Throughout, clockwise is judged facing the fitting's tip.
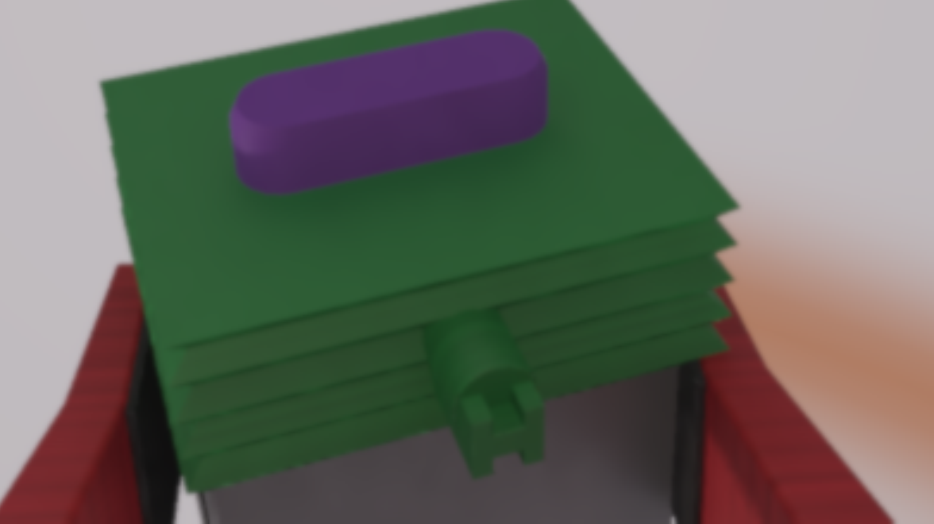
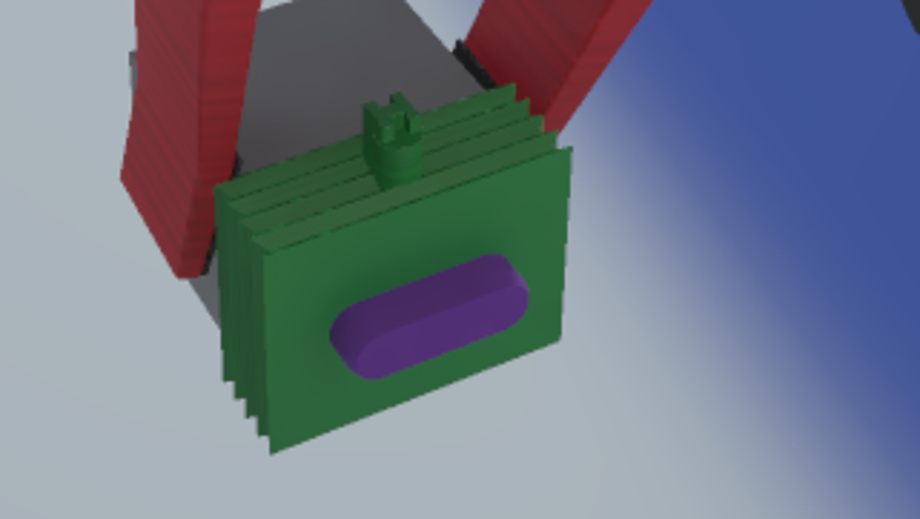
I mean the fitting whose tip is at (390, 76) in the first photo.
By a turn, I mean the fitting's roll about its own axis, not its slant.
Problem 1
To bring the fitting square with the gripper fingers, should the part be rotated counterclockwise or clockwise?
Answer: Clockwise

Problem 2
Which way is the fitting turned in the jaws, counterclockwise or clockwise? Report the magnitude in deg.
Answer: Counterclockwise, 15.4°
